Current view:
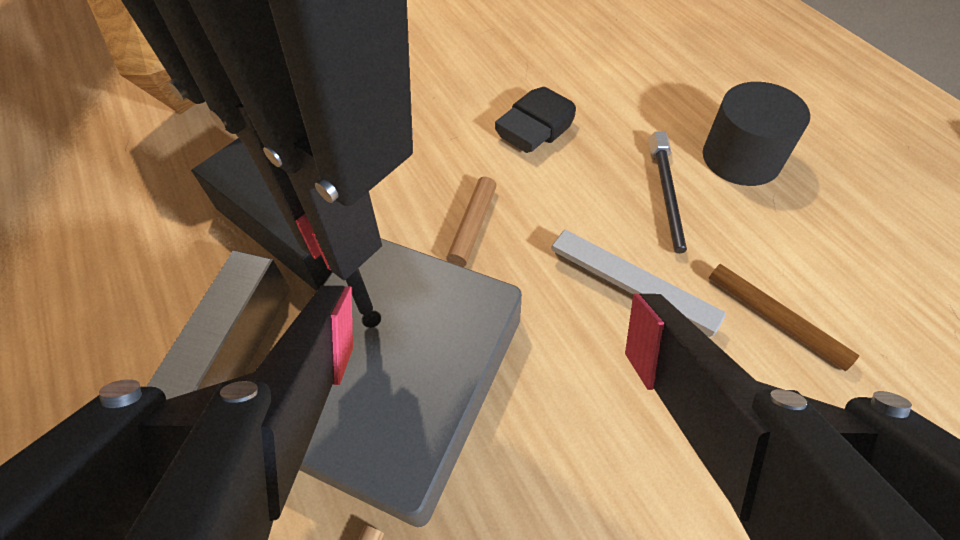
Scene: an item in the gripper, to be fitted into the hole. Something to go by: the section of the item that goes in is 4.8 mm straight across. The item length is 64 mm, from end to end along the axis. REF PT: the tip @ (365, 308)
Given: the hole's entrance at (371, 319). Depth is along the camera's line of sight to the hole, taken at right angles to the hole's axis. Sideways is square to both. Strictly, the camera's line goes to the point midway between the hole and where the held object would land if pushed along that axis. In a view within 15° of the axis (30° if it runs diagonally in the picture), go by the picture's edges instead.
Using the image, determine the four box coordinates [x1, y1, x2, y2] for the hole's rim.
[362, 310, 380, 327]
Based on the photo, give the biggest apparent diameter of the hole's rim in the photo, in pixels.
19 px
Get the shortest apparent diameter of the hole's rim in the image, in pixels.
16 px
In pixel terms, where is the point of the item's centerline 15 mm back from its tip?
(356, 284)
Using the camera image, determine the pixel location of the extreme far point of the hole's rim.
(368, 311)
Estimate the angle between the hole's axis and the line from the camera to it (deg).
31 degrees
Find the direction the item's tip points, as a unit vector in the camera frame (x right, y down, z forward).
[0.03, 0.55, 0.83]
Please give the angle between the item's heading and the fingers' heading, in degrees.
0 degrees
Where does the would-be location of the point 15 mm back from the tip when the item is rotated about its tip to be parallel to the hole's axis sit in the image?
(356, 284)
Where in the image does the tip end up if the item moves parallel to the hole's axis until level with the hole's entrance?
(370, 320)
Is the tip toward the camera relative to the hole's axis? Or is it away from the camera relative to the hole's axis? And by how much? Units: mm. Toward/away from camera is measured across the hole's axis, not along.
toward, 0.2 mm
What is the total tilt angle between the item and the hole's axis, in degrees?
0 degrees
